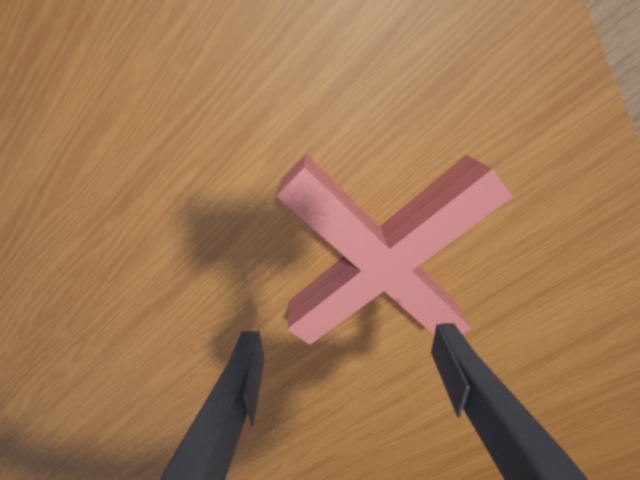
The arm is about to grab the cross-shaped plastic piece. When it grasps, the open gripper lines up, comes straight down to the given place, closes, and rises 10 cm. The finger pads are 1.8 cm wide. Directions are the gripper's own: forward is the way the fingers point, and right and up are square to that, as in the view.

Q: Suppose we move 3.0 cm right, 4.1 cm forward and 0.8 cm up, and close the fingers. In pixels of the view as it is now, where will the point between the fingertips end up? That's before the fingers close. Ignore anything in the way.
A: (395, 271)

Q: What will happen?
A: The fingers miss it, and close on air.

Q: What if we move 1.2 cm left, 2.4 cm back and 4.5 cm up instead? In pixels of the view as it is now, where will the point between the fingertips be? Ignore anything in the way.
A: (318, 301)

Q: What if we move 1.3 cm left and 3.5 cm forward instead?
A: (318, 294)

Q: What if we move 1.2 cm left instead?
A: (320, 343)

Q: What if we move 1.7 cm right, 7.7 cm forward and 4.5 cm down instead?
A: (361, 303)
